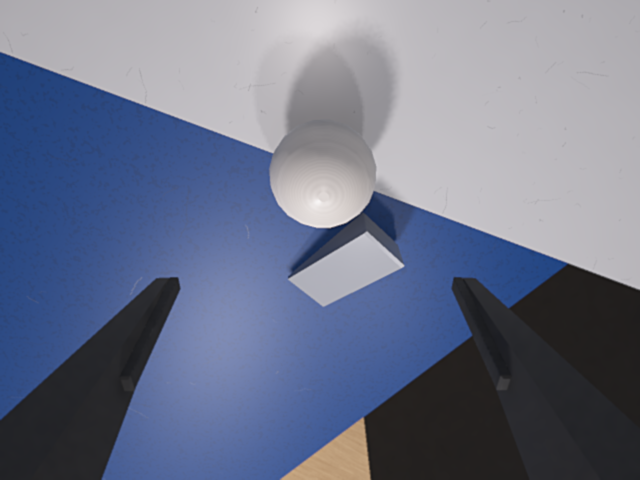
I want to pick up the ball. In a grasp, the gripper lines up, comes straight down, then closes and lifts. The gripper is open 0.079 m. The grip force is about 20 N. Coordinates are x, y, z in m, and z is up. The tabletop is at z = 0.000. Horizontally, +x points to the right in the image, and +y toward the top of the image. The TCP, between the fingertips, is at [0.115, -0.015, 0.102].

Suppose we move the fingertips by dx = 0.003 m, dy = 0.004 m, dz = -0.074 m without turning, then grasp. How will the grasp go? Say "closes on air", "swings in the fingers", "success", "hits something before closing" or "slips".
success

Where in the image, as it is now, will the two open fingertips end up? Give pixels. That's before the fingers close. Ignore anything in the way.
[233, 173] and [414, 173]

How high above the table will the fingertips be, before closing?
0.029 m
